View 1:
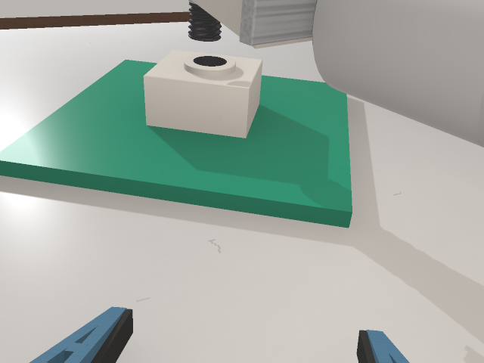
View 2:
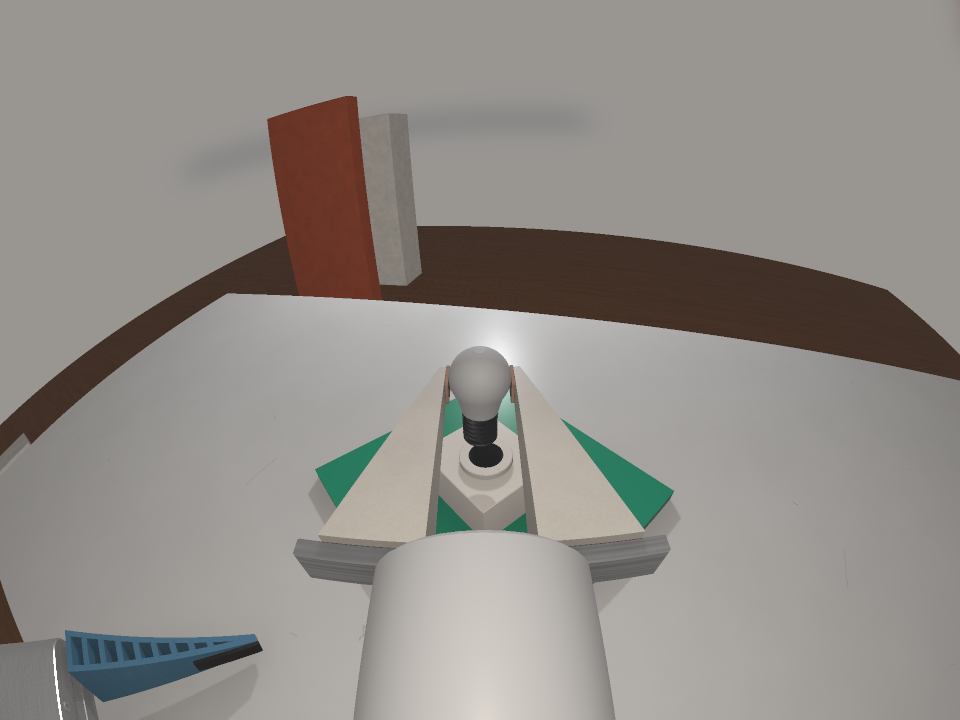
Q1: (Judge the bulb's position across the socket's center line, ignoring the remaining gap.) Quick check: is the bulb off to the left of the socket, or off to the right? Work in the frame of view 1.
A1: It's off to the left.
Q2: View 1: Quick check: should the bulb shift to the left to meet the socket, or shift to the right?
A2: It should shift to the right.
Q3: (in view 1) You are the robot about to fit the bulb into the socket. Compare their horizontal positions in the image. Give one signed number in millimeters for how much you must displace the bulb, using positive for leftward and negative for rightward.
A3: -3.0 mm
